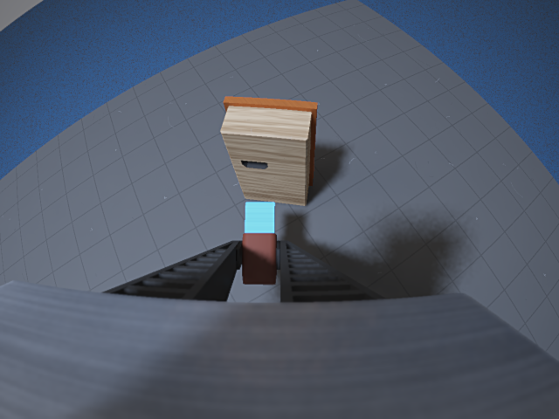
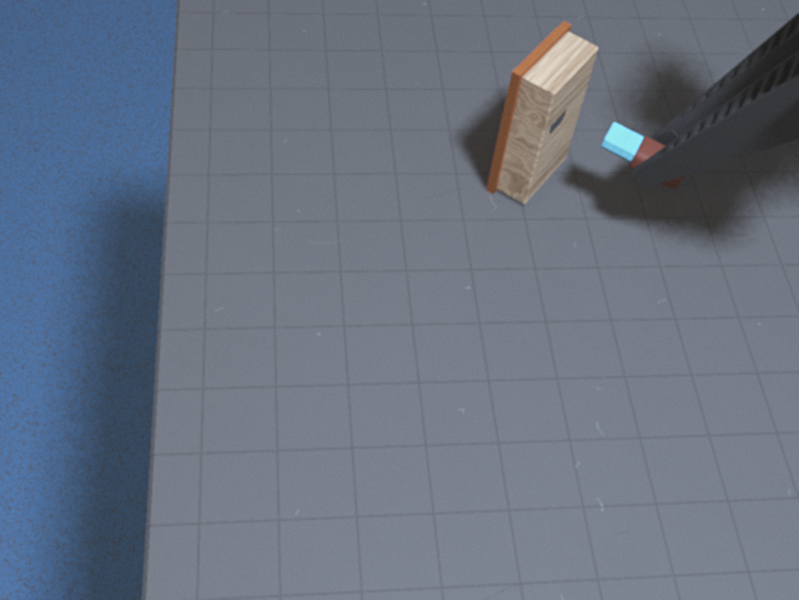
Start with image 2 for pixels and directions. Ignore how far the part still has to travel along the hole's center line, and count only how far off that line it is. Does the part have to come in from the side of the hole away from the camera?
Yes

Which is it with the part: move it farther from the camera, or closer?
Move it closer to the camera, 5.9 mm.

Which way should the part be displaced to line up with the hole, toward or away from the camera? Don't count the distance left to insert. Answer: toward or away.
toward

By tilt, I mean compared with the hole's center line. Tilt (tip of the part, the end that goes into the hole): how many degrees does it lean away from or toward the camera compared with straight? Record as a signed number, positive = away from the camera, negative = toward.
-11°

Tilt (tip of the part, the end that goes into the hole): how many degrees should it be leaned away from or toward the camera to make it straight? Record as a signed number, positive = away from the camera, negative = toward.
11°

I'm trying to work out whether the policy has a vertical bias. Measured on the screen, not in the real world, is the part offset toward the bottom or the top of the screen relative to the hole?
Top
